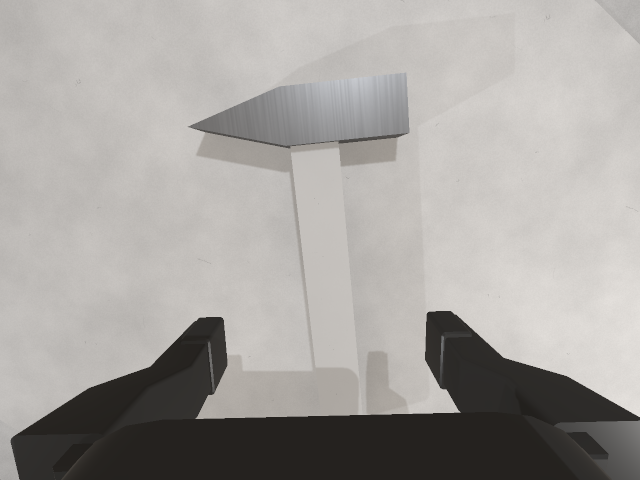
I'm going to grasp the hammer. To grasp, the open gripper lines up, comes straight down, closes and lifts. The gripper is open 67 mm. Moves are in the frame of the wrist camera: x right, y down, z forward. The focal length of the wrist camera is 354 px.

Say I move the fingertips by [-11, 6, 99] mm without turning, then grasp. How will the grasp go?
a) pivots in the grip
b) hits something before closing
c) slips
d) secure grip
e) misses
a

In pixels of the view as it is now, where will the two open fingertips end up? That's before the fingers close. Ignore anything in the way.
[250, 305] and [359, 302]

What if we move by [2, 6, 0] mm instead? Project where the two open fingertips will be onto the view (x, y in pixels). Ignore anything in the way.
[231, 359] and [430, 354]

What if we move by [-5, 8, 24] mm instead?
[230, 344] and [396, 340]
